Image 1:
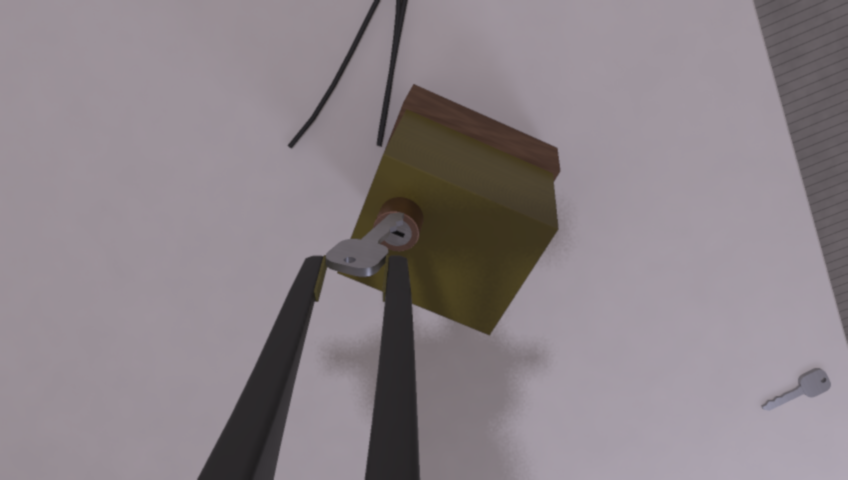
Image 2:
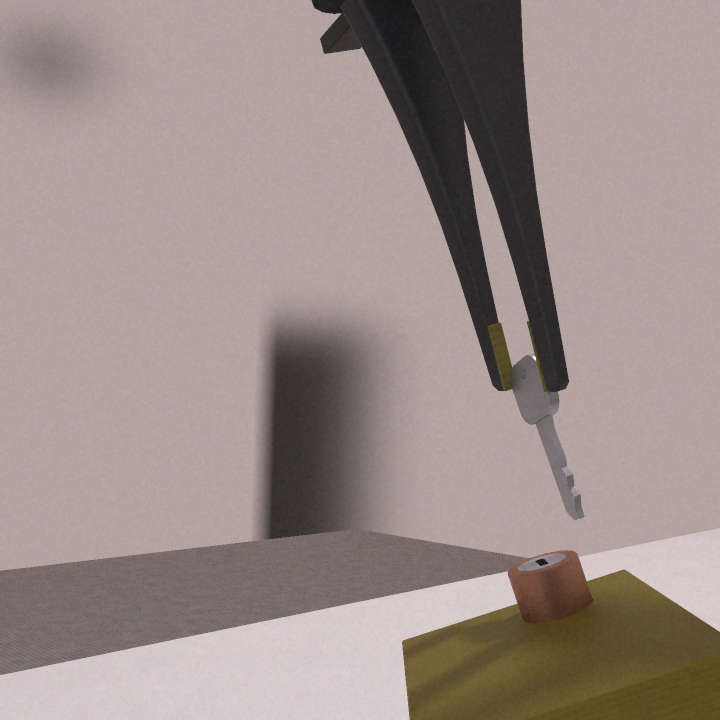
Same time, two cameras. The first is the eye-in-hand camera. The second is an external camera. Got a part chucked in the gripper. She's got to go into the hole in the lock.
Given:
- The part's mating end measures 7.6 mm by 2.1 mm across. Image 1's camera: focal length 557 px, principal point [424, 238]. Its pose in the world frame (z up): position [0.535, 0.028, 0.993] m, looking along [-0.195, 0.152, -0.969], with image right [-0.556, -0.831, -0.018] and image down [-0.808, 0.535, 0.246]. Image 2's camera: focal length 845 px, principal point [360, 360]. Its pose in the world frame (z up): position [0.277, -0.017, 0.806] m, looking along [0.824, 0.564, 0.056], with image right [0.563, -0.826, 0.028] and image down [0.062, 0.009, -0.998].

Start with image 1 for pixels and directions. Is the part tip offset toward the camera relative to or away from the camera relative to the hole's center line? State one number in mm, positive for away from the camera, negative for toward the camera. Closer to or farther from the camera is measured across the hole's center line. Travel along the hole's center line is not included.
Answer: -13.8
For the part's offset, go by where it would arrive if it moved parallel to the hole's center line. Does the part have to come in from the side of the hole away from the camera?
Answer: No
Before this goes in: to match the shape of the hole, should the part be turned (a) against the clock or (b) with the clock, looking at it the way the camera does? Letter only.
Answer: b
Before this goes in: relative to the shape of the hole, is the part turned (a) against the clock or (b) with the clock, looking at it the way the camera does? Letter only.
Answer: a
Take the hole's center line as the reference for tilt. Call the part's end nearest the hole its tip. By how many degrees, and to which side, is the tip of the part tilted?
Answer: 14° to the right
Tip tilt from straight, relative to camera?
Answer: 2° away from the camera.
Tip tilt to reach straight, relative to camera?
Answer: 2° toward the camera.
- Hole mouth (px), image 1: [395, 232]
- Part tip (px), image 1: [401, 215]
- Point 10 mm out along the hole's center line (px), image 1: [391, 245]
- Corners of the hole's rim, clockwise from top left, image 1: [388, 226], [405, 233], [403, 238], [386, 230]
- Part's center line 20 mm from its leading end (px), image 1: [380, 235]
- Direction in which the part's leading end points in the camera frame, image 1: [0.35, -0.40, 0.85]
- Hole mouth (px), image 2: [541, 562]
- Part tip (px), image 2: [579, 518]
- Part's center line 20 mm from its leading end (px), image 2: [555, 449]
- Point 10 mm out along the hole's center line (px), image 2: [530, 527]
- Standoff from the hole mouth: 7.9 mm
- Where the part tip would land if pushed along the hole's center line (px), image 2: [588, 546]
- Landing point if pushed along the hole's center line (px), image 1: [405, 205]
